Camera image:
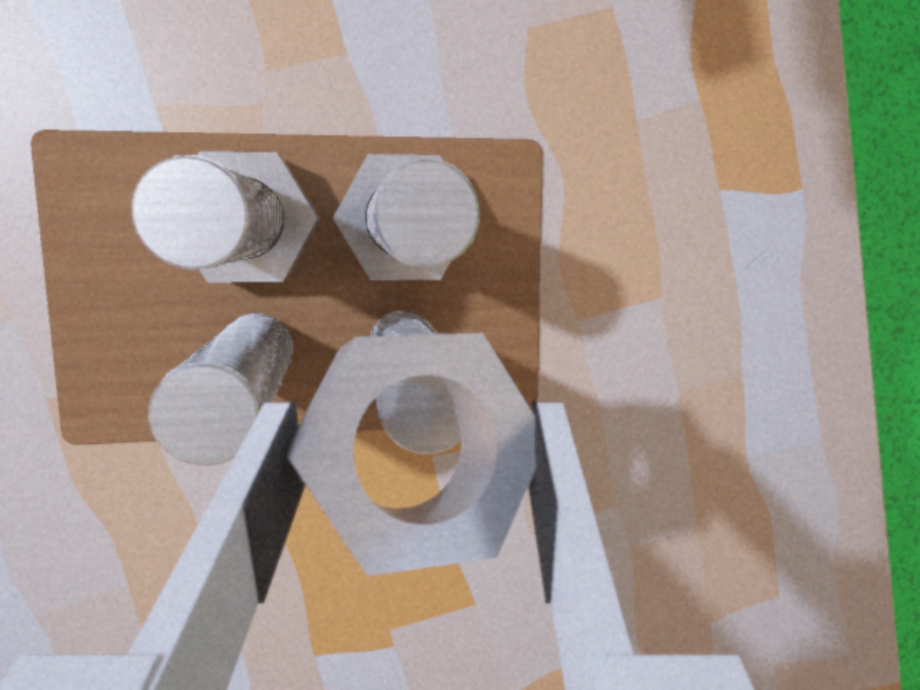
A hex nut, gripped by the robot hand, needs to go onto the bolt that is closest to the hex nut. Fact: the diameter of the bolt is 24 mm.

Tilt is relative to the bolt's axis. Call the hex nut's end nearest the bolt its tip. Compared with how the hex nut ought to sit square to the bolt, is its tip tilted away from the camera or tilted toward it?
Away from the camera
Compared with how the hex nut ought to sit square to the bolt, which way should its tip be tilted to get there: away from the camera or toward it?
Toward it
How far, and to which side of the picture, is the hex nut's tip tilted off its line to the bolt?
12.7° to the left
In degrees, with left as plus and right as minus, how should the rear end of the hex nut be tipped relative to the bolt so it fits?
+12.7°
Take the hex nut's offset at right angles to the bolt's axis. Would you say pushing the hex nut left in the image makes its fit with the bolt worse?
Yes
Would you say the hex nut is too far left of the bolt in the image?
Yes
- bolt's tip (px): (429, 406)
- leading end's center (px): (401, 443)
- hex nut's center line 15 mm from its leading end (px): (419, 447)
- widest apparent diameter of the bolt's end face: 96 px
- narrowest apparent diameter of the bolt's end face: 91 px
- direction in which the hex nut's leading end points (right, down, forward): [-0.30, 0.10, 0.95]
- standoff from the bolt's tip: 20.8 mm
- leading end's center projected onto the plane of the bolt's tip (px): (394, 414)
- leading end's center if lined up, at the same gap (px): (441, 434)
